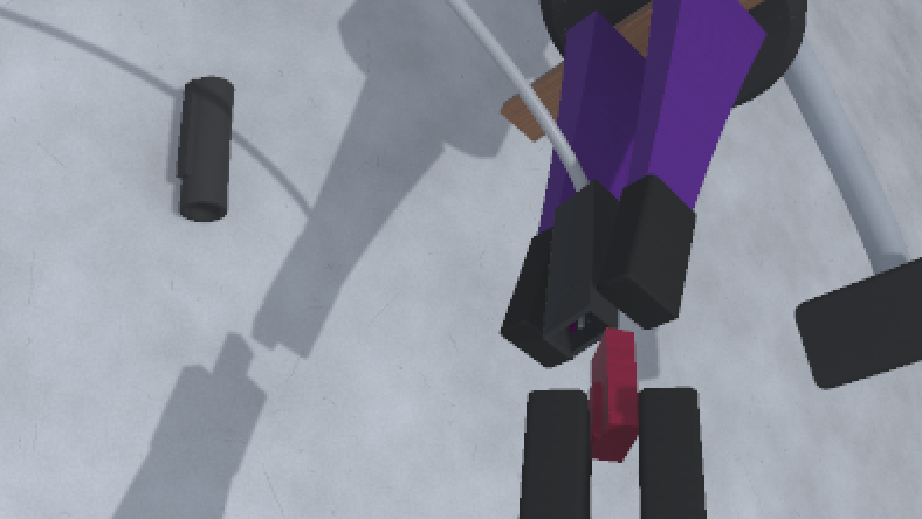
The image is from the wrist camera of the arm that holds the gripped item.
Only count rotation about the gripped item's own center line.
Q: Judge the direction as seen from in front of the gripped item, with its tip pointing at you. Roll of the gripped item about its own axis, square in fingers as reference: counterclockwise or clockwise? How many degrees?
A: counterclockwise, 18°
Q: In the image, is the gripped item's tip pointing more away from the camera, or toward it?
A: away
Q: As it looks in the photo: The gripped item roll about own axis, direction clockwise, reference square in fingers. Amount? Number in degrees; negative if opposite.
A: +18
